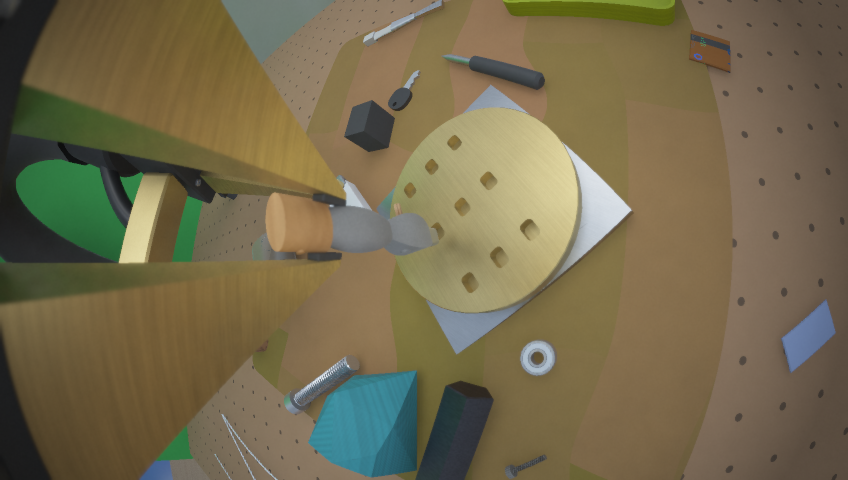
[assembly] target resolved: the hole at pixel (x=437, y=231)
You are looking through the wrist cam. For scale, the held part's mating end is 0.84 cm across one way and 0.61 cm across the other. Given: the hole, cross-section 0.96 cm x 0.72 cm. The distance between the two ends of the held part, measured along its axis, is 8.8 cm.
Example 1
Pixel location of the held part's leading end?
(432, 237)
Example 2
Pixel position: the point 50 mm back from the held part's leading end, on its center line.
(364, 230)
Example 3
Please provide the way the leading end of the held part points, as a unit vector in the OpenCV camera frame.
[0.52, 0.04, 0.85]
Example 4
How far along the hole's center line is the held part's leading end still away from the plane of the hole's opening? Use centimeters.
0.95 cm
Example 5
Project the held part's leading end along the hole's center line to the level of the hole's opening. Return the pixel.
(443, 240)
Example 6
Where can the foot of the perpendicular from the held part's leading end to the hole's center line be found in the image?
(426, 227)
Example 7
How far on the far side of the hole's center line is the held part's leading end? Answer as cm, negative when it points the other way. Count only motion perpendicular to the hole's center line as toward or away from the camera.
-0.59
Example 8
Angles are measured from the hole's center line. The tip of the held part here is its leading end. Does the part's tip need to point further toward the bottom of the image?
Yes
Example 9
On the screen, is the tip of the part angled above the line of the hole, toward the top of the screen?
Yes
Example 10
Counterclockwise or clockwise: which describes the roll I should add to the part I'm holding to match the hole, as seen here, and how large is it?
Counterclockwise, 23.1°.
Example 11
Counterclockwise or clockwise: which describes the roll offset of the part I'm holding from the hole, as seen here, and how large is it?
Clockwise, 23.1°.
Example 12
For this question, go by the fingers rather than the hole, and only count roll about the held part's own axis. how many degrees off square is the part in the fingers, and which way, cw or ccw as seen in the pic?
22.2° ccw
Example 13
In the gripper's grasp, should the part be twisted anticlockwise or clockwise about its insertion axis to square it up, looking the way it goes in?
Clockwise
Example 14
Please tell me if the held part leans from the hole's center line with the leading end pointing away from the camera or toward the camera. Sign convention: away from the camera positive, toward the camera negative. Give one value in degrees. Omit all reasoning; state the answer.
8.0
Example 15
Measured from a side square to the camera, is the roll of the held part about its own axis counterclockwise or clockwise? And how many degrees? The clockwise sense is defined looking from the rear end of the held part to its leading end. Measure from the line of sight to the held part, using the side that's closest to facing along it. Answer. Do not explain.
Counterclockwise, 23.3°
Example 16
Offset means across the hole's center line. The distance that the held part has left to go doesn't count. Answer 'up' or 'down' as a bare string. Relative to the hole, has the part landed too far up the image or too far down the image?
down
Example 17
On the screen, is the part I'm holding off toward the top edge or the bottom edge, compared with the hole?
bottom
